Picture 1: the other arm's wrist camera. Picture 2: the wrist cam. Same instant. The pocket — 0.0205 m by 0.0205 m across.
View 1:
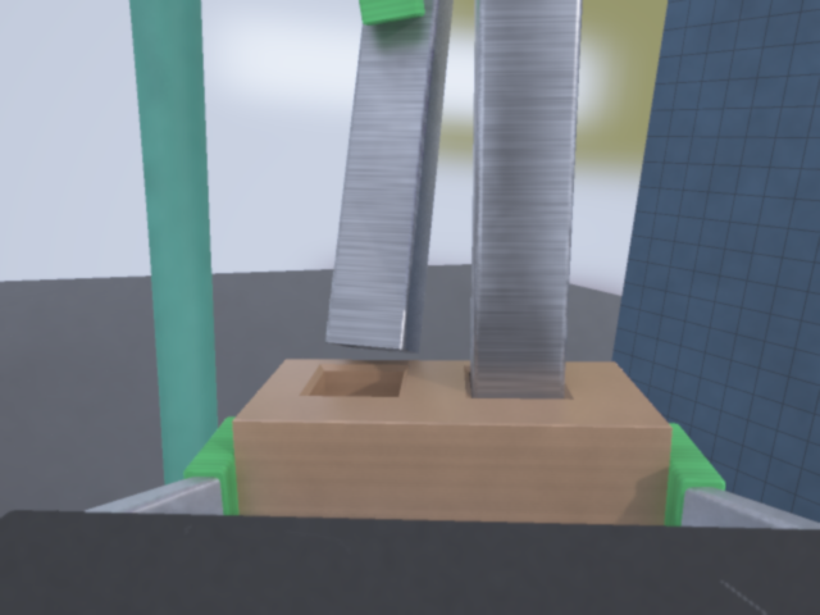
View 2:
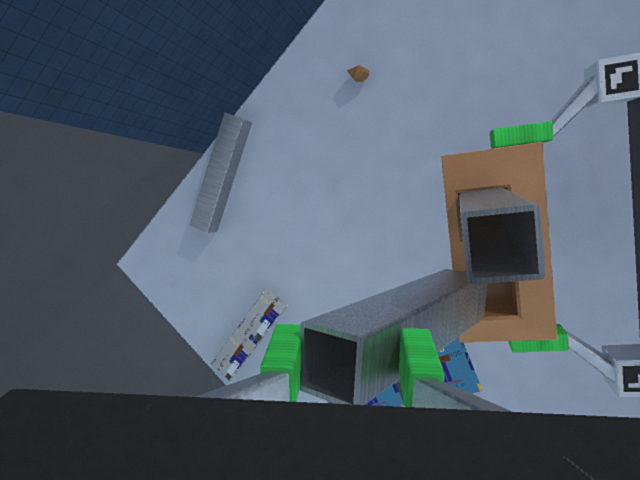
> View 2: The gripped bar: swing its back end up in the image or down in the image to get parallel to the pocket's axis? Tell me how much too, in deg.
2 degrees down
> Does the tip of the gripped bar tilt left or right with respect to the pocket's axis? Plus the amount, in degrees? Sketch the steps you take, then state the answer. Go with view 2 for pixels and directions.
Tip at x=463, y=293
50 mm back along its center line: x=416, y=318
If it were straight, that would be at x=465, y=330
The difference has a component of 49.3 px left
At about 2.92 px/mm, that's 49.3 / 2.92 = 16.9 mm
Its back end leans asin(16.9 / 50) = 20° that way, so its tip points right
Answer: 20 degrees right
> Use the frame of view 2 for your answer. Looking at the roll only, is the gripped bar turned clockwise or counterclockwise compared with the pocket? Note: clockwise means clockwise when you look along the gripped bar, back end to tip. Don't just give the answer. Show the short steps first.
Across its tip, its midline runs from x=461, y=315 to x=465, y=271
Matched to the pocket, that would run from x=465, y=316 to x=461, y=271
So it's rolled about 10° clockwise
Answer: clockwise
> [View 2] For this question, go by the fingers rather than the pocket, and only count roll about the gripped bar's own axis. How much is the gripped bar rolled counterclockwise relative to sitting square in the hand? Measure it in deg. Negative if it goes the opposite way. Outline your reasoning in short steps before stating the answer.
Across its tip, its midline runs from x=461, y=315 to x=465, y=271
Square in the fingers, that would run from x=462, y=315 to x=464, y=271
So it's rolled about 2° clockwise
Answer: -2
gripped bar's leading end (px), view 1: x=374, y=348
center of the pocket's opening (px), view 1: x=358, y=379
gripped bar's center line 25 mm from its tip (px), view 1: x=384, y=252
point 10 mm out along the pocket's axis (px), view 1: x=357, y=338
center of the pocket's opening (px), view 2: x=491, y=295
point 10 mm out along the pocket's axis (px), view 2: x=493, y=301
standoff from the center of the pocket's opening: 4.2 mm
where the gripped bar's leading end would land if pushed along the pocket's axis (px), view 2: x=463, y=291
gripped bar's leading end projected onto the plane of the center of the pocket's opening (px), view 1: x=374, y=363
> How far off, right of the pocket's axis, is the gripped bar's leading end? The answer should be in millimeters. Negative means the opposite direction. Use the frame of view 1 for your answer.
4.1
